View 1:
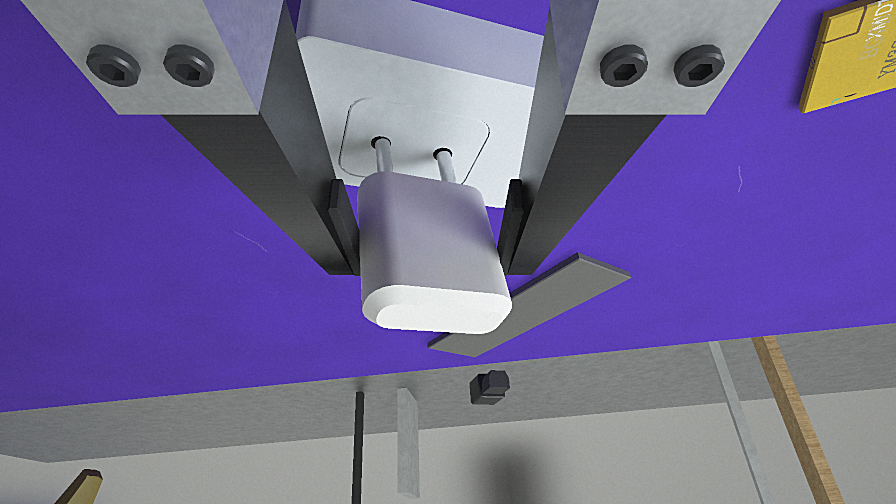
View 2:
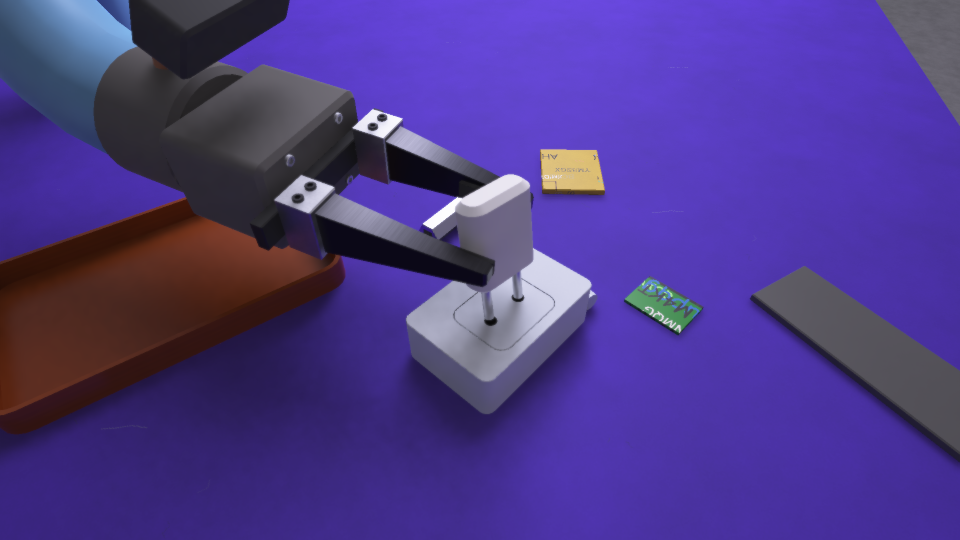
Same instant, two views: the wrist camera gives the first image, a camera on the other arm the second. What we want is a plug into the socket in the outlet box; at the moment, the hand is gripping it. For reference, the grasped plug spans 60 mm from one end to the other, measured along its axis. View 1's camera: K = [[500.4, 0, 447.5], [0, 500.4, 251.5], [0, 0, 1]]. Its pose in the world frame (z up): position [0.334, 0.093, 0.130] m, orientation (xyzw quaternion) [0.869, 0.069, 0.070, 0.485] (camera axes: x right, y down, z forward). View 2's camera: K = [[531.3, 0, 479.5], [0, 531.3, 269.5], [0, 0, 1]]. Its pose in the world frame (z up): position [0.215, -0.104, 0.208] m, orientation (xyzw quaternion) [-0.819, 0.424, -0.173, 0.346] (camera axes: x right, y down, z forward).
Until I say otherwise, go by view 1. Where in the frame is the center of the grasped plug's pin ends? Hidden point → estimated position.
(413, 149)

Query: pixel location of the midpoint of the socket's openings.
(412, 149)

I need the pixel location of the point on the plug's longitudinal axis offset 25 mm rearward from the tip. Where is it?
(423, 208)

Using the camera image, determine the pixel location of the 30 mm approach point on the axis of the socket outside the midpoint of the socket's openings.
(414, 232)

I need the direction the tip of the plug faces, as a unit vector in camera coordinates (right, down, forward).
[-0.15, -0.76, 0.63]

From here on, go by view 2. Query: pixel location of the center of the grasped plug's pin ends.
(504, 306)

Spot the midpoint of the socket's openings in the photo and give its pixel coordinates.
(504, 308)

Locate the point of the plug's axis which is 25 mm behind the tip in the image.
(499, 262)

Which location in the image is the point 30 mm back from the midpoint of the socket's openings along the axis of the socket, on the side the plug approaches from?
(506, 261)

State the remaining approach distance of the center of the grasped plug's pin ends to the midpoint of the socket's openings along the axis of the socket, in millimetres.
0.7 mm

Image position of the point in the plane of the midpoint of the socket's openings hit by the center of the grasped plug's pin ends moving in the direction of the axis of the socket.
(503, 307)

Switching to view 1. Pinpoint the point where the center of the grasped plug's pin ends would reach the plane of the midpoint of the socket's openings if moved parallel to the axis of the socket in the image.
(413, 147)

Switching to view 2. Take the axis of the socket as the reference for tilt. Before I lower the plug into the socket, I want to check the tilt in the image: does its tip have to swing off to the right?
No

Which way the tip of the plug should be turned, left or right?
It should be turned to the left.

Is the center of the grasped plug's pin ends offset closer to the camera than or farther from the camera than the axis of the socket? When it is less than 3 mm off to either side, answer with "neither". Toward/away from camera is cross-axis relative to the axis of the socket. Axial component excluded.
neither

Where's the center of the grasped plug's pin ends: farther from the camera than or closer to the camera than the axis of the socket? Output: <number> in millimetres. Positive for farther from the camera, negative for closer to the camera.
0.6

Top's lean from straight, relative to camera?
8° away from the camera.

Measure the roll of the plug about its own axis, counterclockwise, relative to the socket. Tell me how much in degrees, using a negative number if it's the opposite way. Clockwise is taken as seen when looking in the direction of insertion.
-3

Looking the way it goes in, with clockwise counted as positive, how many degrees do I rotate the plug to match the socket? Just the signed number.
-3

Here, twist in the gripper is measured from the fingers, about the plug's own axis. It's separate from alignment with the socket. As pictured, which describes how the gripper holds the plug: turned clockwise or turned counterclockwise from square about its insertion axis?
It's held turned clockwise from square.

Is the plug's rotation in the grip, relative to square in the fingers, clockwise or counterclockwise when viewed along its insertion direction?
Clockwise

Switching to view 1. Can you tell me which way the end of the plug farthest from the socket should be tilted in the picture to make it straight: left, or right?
Left

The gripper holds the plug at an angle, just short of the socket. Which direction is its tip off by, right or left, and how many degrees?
Left, 5 degrees
